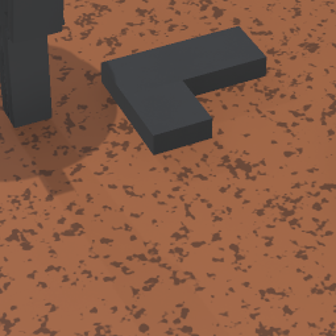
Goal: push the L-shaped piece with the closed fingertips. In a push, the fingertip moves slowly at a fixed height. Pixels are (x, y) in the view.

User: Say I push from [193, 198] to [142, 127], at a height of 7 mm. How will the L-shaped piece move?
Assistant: It slides, and turns clockwise by about 15° (seen from above).
